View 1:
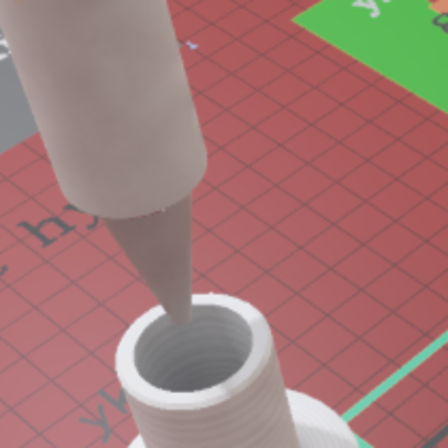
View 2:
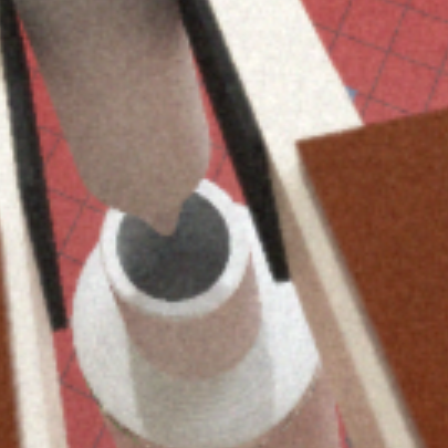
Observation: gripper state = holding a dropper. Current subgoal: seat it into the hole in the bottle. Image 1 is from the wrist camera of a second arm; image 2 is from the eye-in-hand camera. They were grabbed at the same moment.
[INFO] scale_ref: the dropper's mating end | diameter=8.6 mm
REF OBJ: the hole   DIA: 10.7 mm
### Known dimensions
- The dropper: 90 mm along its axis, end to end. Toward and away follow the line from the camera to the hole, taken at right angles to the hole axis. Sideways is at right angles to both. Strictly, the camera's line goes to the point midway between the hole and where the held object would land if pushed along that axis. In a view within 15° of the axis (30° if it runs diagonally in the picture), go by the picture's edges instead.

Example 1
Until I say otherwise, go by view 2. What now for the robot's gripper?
It's lined up and straight, so push it straight in.
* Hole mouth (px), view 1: [193, 347]
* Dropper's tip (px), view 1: [182, 319]
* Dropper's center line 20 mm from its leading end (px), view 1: [127, 148]
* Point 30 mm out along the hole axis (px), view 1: [110, 86]
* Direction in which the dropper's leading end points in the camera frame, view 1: [0.00, 0.66, 0.75]
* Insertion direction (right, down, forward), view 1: [0.00, 0.66, 0.75]
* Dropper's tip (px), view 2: [165, 227]
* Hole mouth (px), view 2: [172, 243]
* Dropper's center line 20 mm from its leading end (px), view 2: [139, 137]
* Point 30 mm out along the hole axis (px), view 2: [132, 107]
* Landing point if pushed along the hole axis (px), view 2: [170, 242]
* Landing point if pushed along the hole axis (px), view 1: [191, 348]
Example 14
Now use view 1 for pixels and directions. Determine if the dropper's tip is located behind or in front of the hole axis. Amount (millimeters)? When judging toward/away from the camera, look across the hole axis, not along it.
0.1 mm in front
